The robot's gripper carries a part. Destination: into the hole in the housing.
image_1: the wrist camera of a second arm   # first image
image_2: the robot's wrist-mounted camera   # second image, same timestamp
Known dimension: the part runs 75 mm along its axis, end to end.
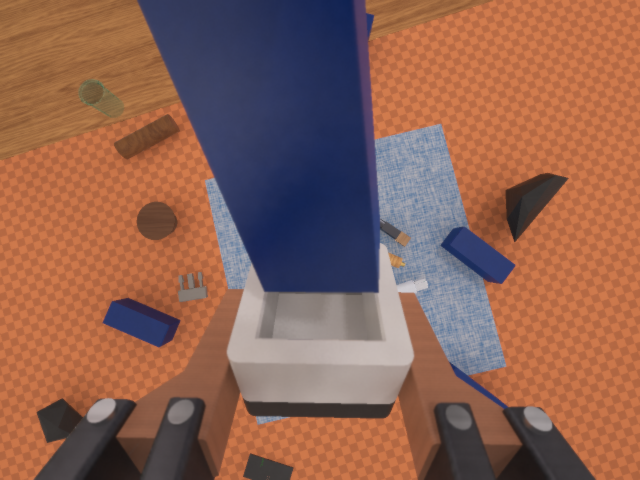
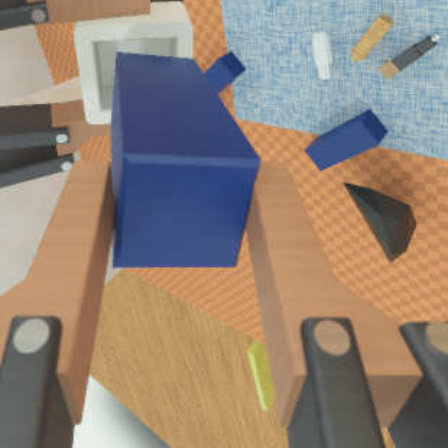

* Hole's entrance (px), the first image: (321, 290)
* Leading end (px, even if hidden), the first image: (328, 256)
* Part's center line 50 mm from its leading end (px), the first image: (279, 34)
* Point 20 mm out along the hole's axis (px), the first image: (322, 232)
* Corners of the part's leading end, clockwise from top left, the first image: (295, 231), (376, 227), (374, 292), (271, 291)
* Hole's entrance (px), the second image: (136, 76)
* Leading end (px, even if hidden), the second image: (151, 90)
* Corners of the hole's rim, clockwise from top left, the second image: (93, 42), (175, 38), (175, 105), (101, 110)
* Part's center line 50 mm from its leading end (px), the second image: (169, 158)
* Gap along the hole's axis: 8.1 mm
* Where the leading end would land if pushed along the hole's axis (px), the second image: (149, 79)
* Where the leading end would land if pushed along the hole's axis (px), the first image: (327, 277)
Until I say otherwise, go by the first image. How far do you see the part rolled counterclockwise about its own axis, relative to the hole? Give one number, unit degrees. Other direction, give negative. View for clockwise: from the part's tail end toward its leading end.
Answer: -9
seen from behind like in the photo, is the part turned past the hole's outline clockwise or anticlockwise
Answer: clockwise
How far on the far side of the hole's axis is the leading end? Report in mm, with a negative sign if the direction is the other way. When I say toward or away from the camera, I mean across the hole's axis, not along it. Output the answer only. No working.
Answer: +4.8
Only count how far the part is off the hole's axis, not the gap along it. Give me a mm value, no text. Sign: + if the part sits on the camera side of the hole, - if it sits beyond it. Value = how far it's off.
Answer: -4.8
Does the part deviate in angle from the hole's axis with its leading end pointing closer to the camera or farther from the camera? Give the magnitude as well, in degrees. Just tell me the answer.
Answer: Closer, 1 deg
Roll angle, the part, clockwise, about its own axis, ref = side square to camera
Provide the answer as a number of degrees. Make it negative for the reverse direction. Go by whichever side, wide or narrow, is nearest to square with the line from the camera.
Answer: +17
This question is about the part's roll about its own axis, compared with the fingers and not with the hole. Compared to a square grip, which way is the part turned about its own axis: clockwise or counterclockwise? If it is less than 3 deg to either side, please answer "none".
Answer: Clockwise
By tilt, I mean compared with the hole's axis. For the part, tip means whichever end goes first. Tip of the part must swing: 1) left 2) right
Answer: 1
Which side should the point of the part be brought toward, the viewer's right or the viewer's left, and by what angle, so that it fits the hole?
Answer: The viewer's left, 11°
